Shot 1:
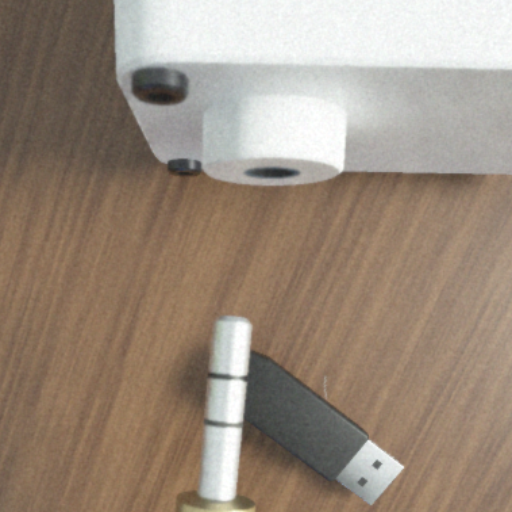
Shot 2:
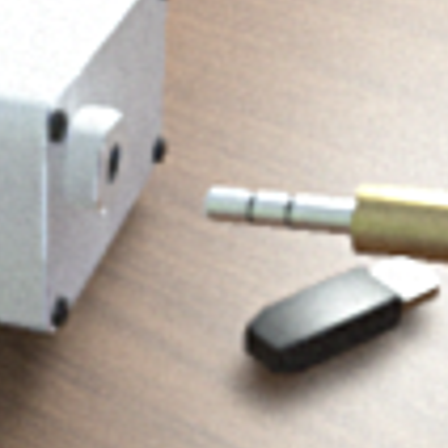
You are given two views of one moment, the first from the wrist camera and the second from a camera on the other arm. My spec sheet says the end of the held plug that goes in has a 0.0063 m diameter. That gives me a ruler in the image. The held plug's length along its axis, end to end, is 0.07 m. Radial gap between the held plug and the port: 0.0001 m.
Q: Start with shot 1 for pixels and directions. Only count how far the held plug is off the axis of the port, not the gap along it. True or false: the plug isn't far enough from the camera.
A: False
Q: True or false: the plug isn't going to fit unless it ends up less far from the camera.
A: True
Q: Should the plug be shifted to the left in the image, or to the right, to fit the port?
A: It should be shifted to the right.
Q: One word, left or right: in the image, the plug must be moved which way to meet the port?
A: right
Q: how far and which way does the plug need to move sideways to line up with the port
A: 5.5 mm right
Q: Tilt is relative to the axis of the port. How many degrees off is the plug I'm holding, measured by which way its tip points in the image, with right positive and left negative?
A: 4°
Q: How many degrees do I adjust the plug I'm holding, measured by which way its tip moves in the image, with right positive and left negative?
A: -4°
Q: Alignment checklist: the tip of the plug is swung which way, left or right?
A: right
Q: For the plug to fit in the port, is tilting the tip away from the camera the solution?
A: No
